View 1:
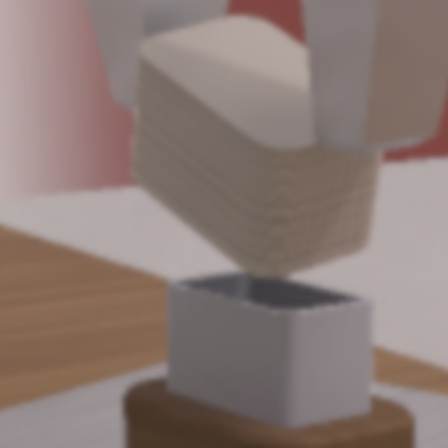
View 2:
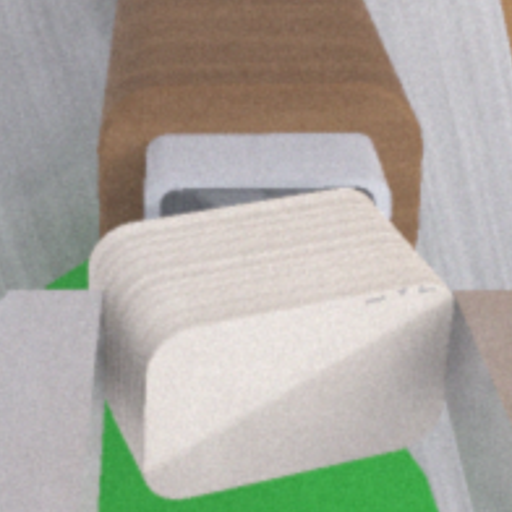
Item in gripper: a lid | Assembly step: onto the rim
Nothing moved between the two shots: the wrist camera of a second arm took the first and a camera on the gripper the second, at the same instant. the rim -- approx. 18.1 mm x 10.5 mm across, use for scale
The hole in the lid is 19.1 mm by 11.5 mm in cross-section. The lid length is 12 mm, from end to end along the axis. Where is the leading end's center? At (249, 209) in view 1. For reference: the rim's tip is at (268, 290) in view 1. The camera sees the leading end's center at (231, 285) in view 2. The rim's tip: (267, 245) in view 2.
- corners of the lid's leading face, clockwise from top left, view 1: (117, 172), (239, 137), (384, 246), (260, 287)
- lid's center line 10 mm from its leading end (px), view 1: (259, 105)
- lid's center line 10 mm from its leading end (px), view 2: (287, 369)
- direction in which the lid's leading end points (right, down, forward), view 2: [-0.33, -0.49, 0.81]
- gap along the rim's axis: 6.7 mm
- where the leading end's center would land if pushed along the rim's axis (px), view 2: (228, 245)
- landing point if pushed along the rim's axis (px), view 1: (248, 285)
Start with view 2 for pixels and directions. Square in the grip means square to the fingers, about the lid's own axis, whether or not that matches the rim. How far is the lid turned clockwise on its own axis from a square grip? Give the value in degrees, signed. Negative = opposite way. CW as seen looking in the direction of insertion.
2
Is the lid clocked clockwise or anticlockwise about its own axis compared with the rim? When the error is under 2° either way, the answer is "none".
none
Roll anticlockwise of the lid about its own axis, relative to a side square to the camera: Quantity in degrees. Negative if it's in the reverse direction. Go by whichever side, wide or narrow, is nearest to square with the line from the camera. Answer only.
-30
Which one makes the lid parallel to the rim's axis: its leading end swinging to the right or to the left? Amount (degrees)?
18° right
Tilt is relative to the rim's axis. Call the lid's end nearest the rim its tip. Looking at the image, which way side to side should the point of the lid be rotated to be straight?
Right
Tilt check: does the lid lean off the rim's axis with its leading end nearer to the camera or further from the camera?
nearer
